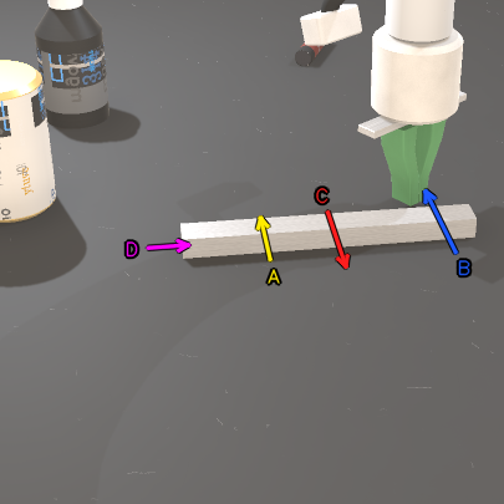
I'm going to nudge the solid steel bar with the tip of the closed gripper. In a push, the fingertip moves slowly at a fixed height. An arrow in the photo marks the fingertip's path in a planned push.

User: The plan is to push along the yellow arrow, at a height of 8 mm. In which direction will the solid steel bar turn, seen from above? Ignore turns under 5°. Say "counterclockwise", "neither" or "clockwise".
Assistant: clockwise
